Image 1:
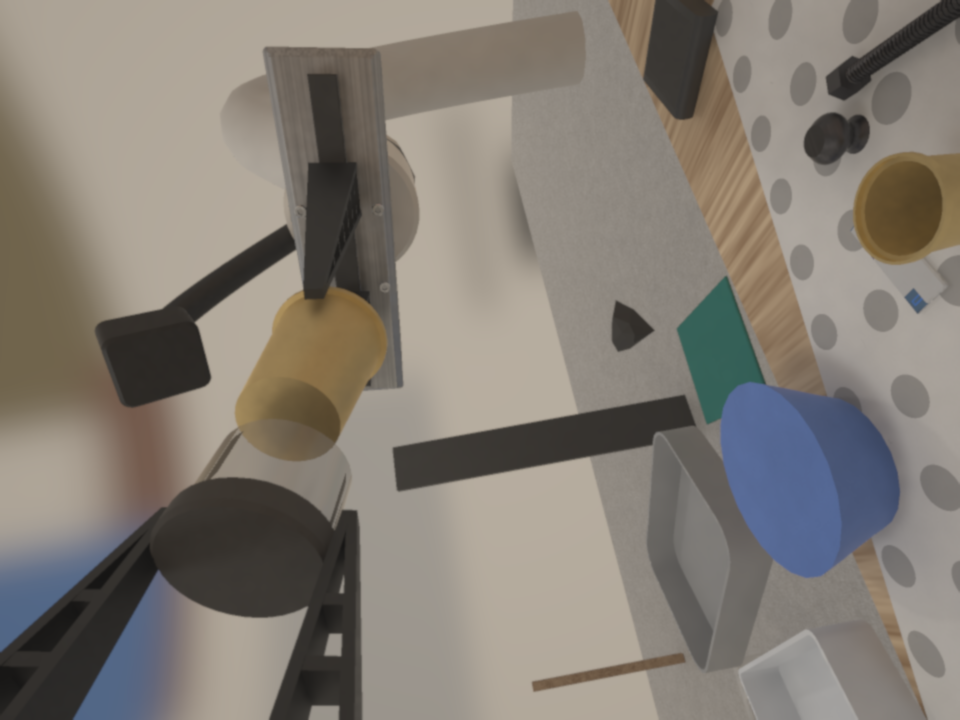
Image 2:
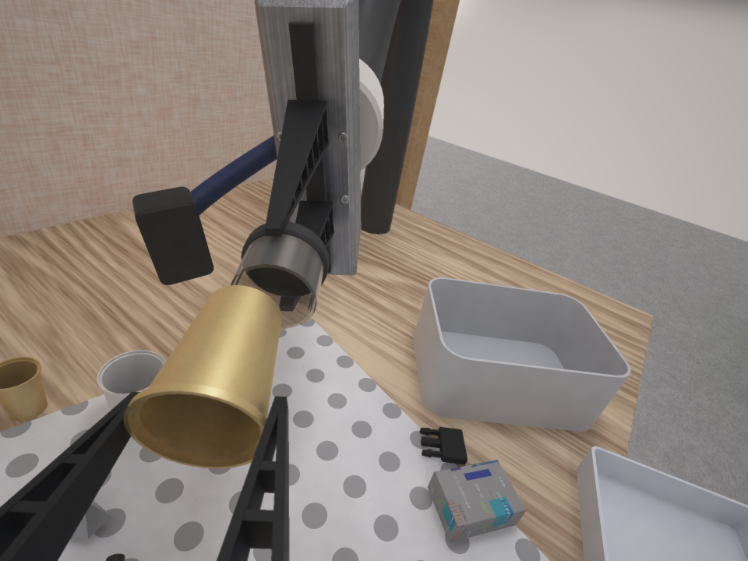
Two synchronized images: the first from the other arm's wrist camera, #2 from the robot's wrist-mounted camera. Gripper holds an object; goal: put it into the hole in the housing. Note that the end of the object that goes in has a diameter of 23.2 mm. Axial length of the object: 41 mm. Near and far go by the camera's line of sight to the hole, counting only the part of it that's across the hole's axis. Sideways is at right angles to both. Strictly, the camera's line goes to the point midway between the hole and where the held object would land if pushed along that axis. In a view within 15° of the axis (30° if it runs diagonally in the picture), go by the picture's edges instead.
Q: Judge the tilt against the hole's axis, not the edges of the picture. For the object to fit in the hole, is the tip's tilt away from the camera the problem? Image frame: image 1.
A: No
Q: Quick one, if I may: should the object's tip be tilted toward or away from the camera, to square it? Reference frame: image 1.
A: Away
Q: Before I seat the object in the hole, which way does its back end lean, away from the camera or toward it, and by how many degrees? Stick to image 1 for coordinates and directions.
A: Away from the camera, by 2 degrees.
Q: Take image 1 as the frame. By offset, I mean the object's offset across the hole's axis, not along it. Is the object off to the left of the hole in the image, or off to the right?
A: It's off to the left.
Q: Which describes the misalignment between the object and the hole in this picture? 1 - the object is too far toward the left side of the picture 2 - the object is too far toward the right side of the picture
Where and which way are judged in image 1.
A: 1
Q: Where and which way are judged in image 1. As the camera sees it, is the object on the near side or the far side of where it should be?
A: the near side
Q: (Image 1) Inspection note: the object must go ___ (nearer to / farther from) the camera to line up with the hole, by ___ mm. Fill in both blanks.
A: Farther from, 5.7 mm
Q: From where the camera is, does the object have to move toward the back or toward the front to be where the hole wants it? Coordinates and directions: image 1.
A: back
